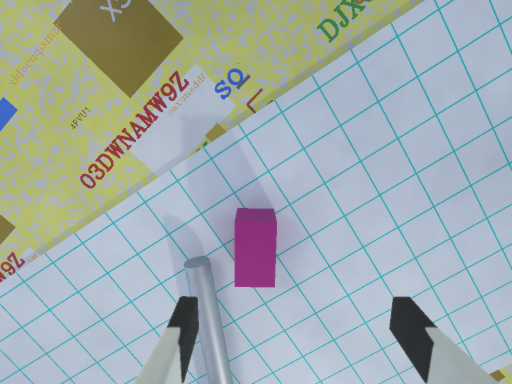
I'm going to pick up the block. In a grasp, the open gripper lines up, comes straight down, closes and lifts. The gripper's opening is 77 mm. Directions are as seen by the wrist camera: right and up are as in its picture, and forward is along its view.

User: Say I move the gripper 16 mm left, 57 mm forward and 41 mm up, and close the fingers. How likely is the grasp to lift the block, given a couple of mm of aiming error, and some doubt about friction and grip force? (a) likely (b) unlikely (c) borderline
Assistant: c

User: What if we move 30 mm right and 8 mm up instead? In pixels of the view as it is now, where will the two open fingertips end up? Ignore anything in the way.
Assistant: (273, 292) and (464, 292)

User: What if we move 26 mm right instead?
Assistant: (263, 312) and (454, 313)

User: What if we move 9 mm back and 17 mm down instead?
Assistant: (194, 368) and (401, 368)

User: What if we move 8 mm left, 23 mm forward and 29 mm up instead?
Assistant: (192, 232) and (352, 232)

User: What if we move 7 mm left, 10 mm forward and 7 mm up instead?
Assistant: (187, 288) and (364, 288)

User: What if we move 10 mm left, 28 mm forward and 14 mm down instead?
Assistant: (189, 317) and (344, 317)

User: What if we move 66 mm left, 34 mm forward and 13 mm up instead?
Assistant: (83, 260) and (233, 261)
